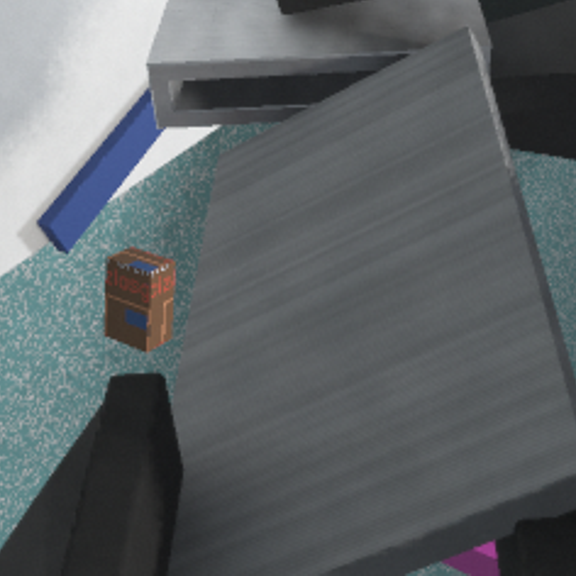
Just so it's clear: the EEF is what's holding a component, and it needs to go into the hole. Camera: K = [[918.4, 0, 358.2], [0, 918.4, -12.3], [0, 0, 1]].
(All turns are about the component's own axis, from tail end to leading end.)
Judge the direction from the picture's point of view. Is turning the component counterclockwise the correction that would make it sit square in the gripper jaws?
No
